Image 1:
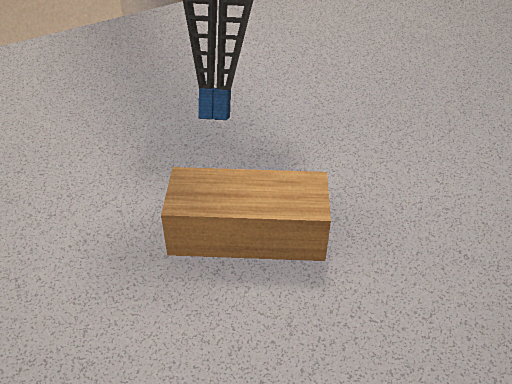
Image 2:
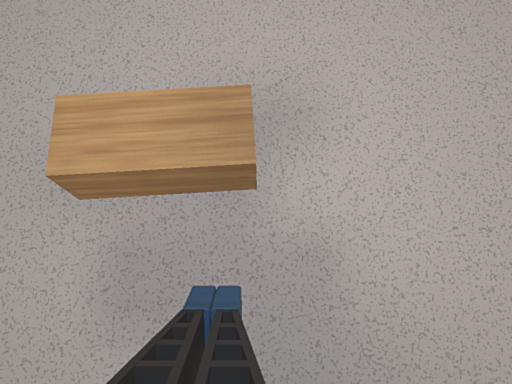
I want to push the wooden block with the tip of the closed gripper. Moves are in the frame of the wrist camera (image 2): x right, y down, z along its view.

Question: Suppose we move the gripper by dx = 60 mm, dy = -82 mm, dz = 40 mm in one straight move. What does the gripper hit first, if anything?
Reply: Nothing

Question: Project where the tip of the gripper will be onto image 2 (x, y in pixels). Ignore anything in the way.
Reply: [342, 120]
